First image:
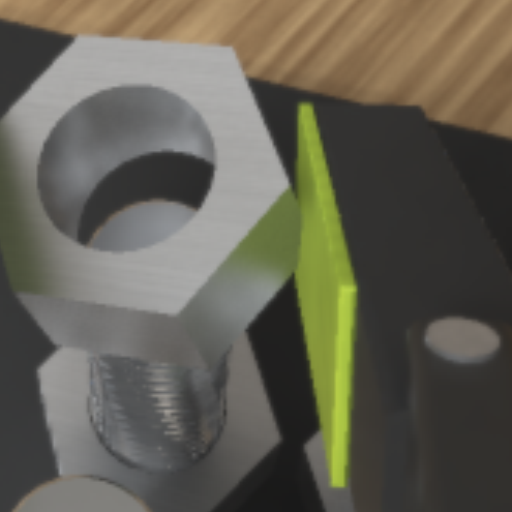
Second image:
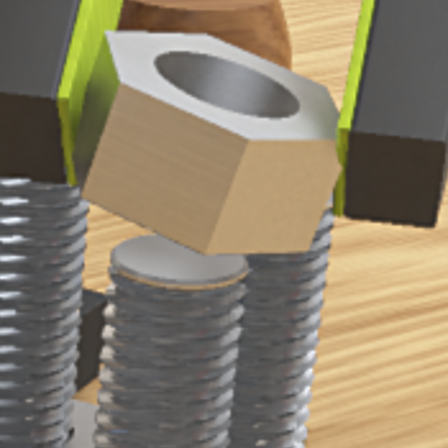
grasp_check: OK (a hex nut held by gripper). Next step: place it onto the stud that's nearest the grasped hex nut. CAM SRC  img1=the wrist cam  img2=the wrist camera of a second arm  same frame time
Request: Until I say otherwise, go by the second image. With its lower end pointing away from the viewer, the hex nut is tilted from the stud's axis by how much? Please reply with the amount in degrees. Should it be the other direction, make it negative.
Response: 2.3
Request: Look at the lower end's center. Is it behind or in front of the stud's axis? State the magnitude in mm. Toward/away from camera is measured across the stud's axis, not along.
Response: 1.3 mm in front
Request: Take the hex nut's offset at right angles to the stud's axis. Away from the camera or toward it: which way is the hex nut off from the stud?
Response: toward
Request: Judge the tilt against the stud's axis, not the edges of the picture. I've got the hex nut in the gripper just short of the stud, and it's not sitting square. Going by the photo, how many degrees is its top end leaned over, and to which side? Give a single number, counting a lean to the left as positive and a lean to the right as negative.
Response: -13.7°
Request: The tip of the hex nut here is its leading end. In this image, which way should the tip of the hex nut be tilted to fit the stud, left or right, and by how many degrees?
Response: Right, 13.7 degrees
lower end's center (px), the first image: [160, 228]
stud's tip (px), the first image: [160, 270]
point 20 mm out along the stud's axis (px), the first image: [162, 183]
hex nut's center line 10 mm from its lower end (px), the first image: [134, 183]
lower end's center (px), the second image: [184, 197]
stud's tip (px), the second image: [179, 256]
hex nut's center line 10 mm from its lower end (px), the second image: [215, 114]
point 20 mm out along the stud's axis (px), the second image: [197, 81]
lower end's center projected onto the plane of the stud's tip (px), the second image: [178, 260]
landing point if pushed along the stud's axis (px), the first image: [159, 258]
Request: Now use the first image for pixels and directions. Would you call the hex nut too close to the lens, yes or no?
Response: No
